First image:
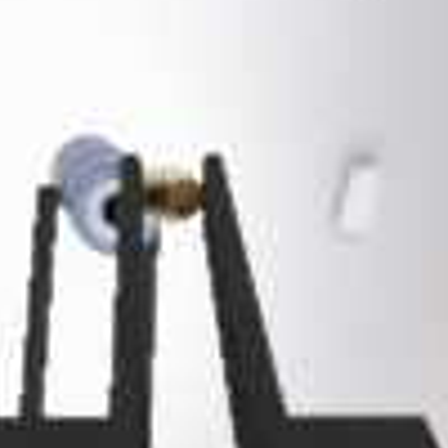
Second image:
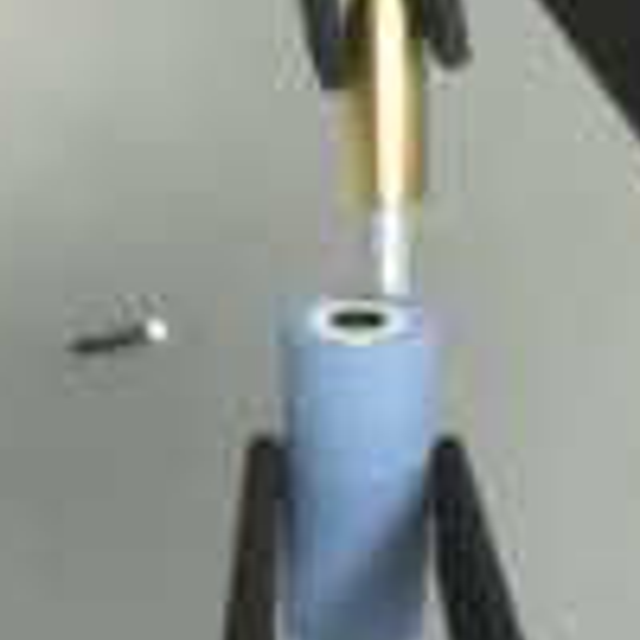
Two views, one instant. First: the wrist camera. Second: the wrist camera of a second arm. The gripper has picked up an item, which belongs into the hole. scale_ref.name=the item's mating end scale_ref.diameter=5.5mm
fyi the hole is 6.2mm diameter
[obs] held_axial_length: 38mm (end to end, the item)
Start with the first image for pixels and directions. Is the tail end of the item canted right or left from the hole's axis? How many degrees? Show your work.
Tip at [138, 190]
30 mm back along its center line: [174, 196]
If it were straight, that would be at [176, 231]
The difference has a component of 1.3 px left
At about 6.21 px/mm, that's 1.3 / 6.21 = 0.2 mm
Its tail end leans asin(0.2 / 30) = 0° that way
Answer: 0°
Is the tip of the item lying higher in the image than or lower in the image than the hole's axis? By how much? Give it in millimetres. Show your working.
Tip at [138, 190], hole at [116, 210]
Gap along the axis ≈ 1.5 mm
Pushed straight in, it lands at [136, 189]
Its miss has a component of 20.3 px up in the image
Scale that way ≈ 5.62 px/mm
Offset = 20.3 / 5.62 = 3.6 mm
Answer: higher, 3.6 mm
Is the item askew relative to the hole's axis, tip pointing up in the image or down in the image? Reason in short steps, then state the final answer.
Tip at [138, 190]
30 mm back along its center line: [174, 196]
If it were straight, that would be at [176, 231]
The difference has a component of 34.7 px up in the image
At about 6.63 px/mm, that's 34.7 / 6.63 = 5.2 mm
Its tail end leans asin(5.2 / 30) = 10° that way, so its tip points down in the image
Answer: down
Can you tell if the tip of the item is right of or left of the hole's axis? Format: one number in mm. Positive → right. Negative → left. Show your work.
Tip at [138, 190], hole at [116, 210]
Gap along the axis ≈ 1.5 mm
Pushed straight in, it lands at [136, 189]
Its miss has a component of 20.3 px right
Scale that way ≈ 5.32 px/mm
Offset = 20.3 / 5.32 = 3.8 mm
Answer: 3.8
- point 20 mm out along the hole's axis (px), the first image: [137, 238]
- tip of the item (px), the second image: [387, 293]
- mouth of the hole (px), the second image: [357, 319]
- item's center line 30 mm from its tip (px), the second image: [383, 26]
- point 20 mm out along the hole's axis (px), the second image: [360, 143]
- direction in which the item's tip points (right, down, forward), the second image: [0.01, 1.00, -0.02]
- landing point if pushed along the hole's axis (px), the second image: [387, 306]
